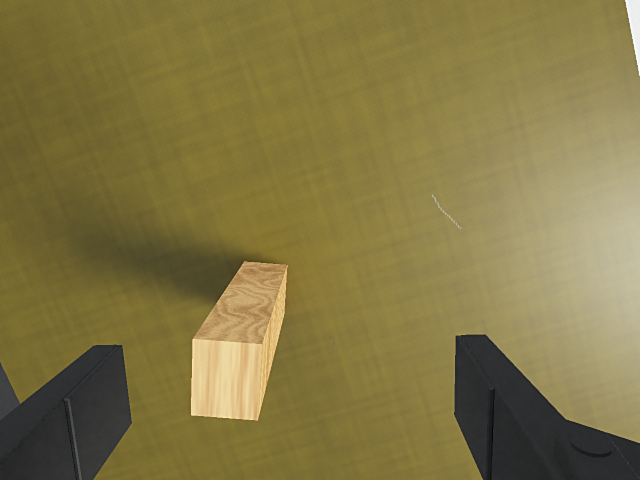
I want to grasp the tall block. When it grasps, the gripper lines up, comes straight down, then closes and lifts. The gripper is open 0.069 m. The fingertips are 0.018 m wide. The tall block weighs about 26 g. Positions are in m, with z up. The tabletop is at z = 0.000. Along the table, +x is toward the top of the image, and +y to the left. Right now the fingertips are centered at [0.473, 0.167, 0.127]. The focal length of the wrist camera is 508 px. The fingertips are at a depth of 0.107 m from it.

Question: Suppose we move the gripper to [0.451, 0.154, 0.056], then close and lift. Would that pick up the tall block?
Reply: No

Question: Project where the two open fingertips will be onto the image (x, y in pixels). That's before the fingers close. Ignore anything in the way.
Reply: [244, 345] and [438, 339]

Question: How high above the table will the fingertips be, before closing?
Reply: 0.056 m

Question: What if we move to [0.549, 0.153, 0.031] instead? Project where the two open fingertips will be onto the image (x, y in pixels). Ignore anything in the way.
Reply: [250, 66] and [439, 58]

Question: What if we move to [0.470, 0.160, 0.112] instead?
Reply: [180, 364] and [466, 356]

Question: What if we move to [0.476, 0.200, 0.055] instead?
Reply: [112, 277] and [308, 270]

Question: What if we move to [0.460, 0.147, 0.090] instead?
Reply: [247, 363] and [488, 357]
